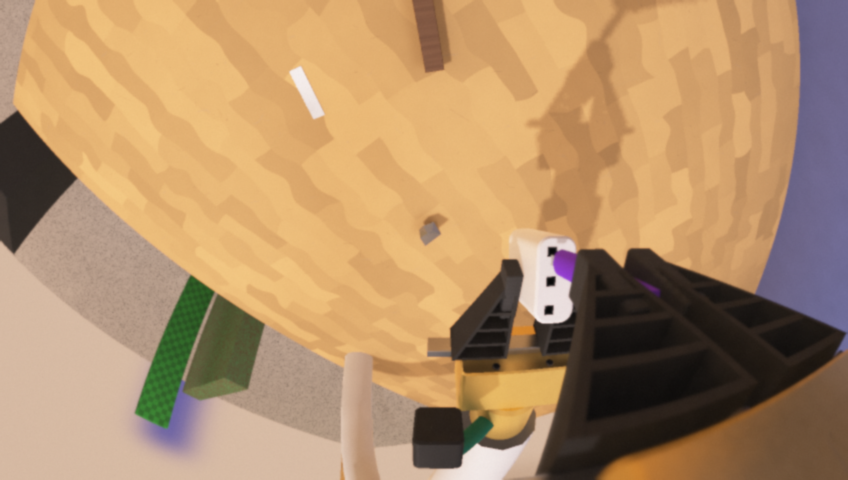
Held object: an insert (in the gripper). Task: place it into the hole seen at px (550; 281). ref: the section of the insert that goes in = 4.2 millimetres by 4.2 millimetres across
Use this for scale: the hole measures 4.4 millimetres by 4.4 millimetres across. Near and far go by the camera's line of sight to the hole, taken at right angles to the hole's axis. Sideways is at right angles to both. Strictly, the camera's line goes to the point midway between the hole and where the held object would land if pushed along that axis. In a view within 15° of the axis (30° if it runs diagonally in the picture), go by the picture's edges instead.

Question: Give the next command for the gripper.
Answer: Move the insert 9.1 mm toward the bottom of the picture and 5.9 mm away from the viewer. Then guide it straight in.

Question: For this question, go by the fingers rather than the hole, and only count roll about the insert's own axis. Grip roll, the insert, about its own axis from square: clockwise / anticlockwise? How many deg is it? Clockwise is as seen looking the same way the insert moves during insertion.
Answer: Can't tell exactly from this view: somewhere between 12° clockwise and 17° anticlockwise. I'd look again from closer, or from another side.

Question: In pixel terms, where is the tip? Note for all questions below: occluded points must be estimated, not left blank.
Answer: [554, 259]

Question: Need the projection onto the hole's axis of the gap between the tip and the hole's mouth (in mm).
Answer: 6.6

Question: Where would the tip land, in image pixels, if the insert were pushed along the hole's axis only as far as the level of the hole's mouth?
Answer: [549, 257]

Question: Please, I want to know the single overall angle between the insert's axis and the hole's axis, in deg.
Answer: 0
